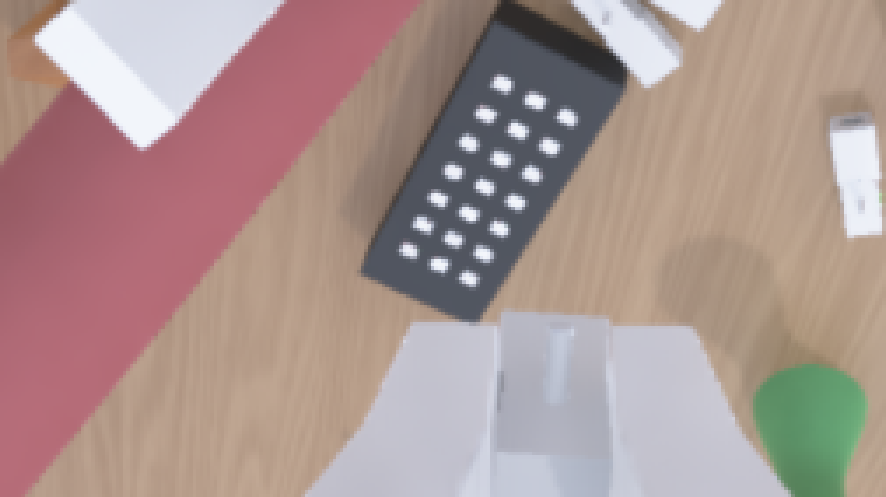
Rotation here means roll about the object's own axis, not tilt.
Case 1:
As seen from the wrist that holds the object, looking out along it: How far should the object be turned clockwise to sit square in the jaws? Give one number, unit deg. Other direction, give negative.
-3.3
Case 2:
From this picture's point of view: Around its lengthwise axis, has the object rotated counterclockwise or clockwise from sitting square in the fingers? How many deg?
3.3° clockwise
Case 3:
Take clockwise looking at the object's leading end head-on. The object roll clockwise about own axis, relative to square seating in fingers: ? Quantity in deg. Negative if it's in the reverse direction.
-3.3
